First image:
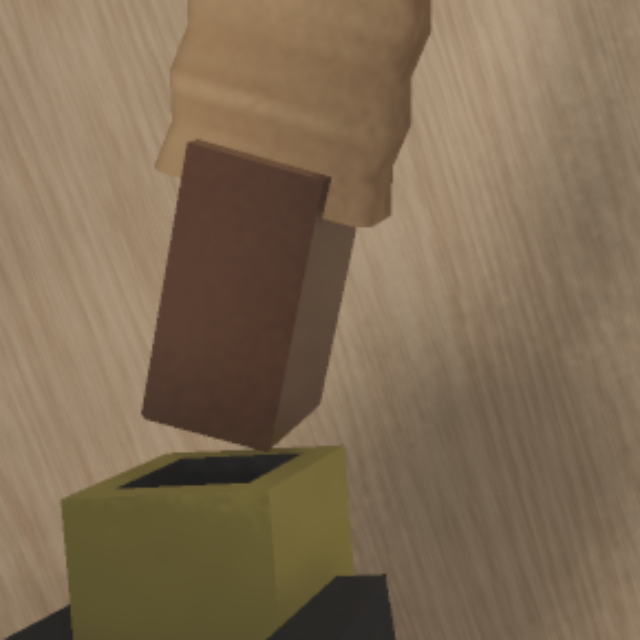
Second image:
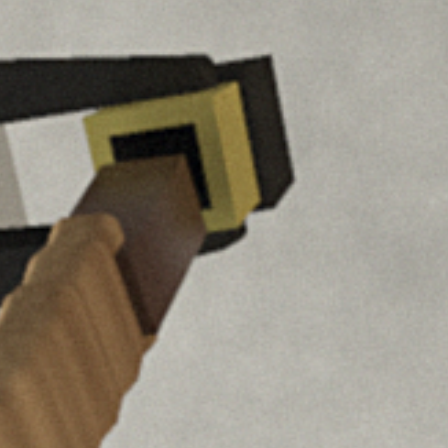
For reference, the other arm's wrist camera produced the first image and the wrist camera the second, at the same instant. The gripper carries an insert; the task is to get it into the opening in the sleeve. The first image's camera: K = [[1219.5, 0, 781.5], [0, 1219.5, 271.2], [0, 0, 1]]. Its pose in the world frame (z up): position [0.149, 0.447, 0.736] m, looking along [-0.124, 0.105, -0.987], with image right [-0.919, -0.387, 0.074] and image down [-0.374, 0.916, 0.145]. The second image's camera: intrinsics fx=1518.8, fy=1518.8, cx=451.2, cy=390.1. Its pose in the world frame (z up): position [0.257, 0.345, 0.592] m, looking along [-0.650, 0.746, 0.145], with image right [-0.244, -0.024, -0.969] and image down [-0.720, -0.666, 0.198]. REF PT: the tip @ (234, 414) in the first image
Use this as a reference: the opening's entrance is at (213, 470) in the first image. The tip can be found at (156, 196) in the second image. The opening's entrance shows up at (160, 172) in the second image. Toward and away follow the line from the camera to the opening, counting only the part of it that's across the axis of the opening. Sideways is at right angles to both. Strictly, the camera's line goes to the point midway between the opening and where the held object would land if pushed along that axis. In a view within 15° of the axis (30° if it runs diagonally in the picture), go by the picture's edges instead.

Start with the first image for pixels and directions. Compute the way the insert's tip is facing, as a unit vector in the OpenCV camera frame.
[-0.28, 0.93, 0.23]
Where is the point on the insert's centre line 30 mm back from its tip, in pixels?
(307, 26)
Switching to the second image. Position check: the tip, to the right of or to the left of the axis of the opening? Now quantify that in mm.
0 mm
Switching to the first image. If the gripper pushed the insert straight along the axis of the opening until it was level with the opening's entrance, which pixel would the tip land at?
(238, 469)
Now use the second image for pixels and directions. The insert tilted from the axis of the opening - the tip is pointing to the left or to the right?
right
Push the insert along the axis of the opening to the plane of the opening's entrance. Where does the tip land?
(163, 190)
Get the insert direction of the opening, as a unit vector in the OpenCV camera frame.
[0.01, -0.28, 0.96]
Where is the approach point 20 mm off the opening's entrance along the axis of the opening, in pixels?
(122, 201)
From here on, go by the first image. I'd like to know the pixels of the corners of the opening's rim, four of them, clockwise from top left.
(113, 489), (181, 458), (303, 452), (249, 483)
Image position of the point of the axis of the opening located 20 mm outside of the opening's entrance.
(192, 207)
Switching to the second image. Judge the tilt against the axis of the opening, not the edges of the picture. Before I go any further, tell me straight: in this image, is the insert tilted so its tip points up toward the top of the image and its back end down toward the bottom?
Yes
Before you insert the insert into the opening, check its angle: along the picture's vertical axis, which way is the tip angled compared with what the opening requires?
Up
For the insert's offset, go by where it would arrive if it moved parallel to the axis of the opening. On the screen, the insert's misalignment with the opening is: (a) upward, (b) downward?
(b) downward
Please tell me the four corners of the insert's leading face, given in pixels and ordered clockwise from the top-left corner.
(105, 164), (183, 155), (206, 227), (130, 235)
